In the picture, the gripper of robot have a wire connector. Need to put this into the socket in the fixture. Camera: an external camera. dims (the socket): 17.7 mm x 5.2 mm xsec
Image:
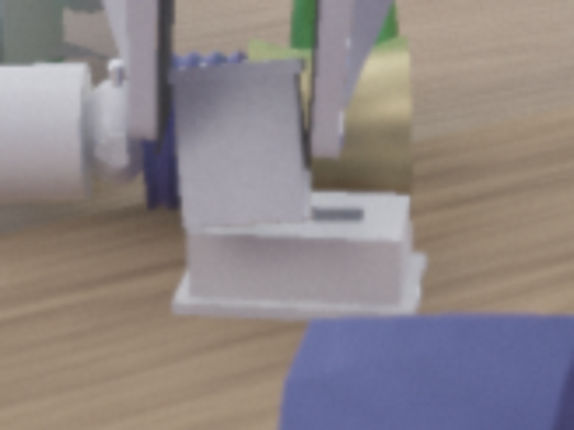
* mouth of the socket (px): (300, 213)
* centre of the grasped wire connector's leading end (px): (248, 223)
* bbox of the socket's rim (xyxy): [235, 204, 365, 222]
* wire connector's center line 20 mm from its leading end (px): (235, 75)
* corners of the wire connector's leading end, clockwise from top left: (183, 229), (190, 226), (313, 217), (308, 221)
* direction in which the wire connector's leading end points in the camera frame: [0.09, 1.00, -0.04]
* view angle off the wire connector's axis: 85.2 deg
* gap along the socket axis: 3.3 mm
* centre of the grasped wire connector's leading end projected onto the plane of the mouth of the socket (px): (249, 246)
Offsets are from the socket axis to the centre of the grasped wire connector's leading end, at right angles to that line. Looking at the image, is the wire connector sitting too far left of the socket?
Yes
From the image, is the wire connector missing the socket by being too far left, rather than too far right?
Yes
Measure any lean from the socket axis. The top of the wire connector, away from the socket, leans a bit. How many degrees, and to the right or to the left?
3.6° to the left
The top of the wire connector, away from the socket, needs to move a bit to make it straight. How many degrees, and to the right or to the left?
3.6° to the right
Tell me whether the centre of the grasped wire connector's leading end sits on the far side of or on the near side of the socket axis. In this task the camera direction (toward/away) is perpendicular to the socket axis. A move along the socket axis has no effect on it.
near side
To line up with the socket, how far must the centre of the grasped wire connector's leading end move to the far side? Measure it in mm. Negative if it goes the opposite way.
11.5
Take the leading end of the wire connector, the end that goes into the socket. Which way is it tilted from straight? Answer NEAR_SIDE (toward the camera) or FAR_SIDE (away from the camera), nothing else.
NEAR_SIDE
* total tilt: 17.6 deg
